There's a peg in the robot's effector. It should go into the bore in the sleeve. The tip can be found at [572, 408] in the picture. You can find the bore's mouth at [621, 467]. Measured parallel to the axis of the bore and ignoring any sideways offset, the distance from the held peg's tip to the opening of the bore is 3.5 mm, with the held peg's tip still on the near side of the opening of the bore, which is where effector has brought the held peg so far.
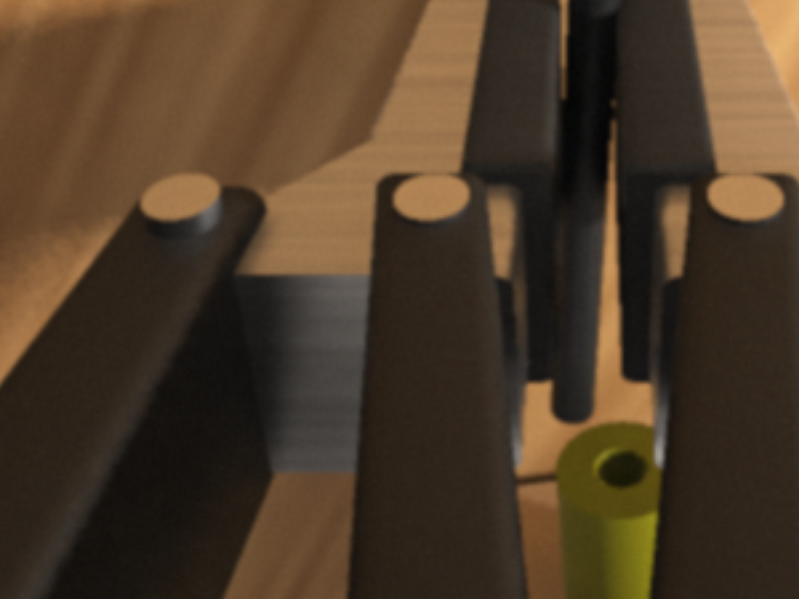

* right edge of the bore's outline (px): [646, 466]
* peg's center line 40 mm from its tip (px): [590, 57]
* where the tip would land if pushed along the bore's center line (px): [573, 435]
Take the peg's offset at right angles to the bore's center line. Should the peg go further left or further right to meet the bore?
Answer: right
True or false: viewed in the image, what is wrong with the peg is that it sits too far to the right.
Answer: False
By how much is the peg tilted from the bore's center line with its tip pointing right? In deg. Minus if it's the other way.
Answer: -5
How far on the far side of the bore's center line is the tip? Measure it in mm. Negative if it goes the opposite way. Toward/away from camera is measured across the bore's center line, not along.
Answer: 4.8
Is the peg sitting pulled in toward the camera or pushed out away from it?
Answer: Pushed out away from the camera, 4.8 mm.
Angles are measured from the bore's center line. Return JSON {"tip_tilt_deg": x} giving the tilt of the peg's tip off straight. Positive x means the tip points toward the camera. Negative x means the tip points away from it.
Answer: {"tip_tilt_deg": -4}
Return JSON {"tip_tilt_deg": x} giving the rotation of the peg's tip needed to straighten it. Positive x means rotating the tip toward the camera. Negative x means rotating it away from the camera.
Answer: {"tip_tilt_deg": 4}
